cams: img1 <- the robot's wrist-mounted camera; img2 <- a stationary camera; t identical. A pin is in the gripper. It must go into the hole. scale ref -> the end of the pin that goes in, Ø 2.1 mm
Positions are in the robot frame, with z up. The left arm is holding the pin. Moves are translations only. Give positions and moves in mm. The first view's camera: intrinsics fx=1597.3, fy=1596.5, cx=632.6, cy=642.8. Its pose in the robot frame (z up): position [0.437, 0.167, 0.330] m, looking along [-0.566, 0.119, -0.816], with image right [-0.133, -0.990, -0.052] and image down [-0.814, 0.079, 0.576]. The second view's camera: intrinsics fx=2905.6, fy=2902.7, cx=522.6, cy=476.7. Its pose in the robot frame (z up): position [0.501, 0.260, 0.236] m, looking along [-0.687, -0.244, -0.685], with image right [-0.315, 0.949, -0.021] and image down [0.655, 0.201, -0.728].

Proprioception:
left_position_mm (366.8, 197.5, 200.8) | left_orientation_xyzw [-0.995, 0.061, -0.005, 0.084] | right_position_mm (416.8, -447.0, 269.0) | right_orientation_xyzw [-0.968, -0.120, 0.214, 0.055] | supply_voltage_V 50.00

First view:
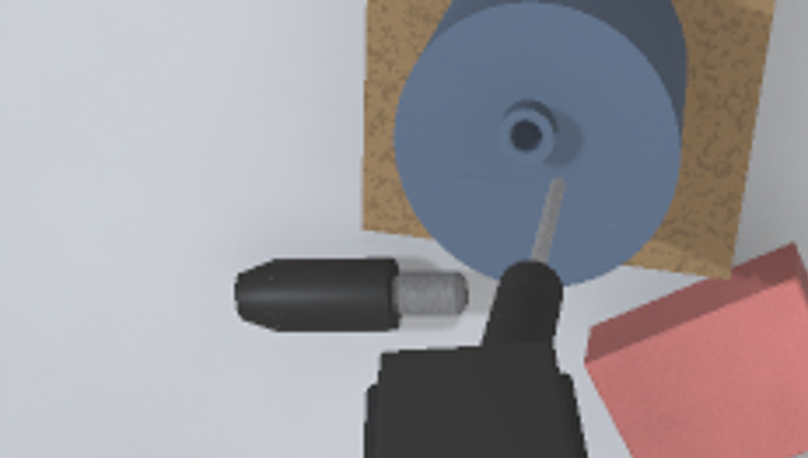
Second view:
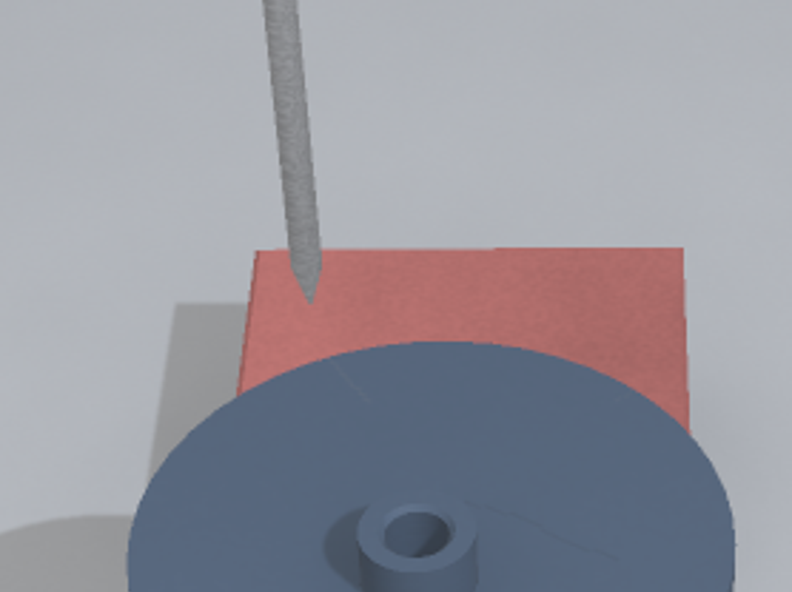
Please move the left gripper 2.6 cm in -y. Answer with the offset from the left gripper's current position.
(0.0, -26.0, 0.0)
